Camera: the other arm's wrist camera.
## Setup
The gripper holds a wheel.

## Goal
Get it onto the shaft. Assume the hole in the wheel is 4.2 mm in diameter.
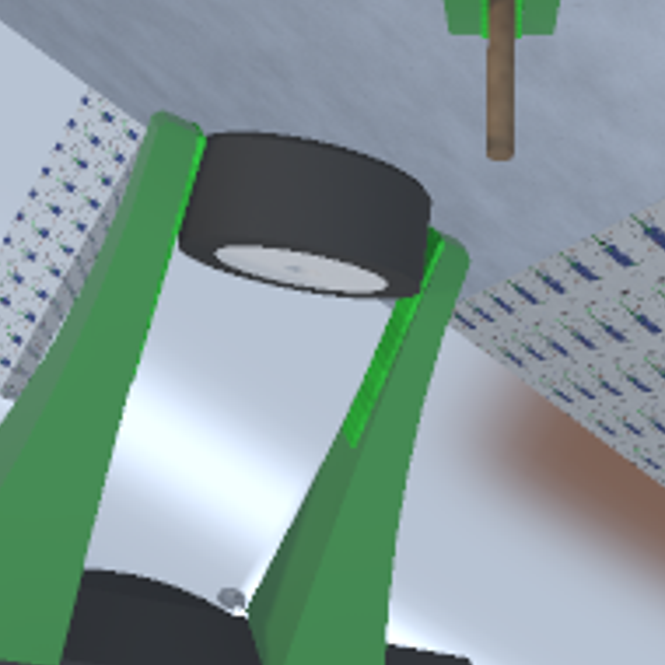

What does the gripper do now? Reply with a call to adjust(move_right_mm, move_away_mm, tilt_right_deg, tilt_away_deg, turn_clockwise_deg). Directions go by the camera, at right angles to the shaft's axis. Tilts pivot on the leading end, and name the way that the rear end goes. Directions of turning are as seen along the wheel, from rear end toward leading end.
adjust(22.6, 6.7, 7, -8, 0)
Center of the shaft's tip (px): (500, 155)
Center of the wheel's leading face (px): (311, 175)
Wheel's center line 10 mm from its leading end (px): (302, 266)
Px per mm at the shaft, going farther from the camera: 3.9
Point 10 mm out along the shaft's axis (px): (499, 238)
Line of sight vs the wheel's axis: 75.8°
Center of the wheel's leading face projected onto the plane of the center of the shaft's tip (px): (311, 118)
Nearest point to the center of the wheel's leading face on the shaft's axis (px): (499, 207)
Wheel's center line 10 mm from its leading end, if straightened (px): (311, 263)
